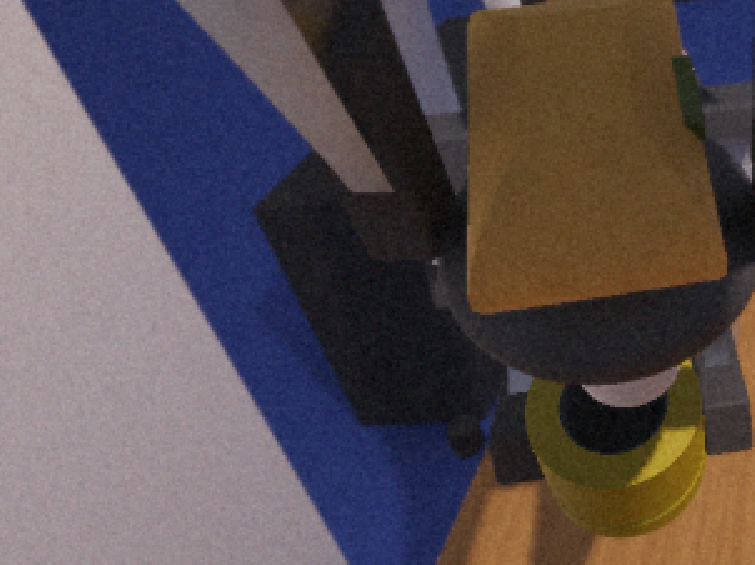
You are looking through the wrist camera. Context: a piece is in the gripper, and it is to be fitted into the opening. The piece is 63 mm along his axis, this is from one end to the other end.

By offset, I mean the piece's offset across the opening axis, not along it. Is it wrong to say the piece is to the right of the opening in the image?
No
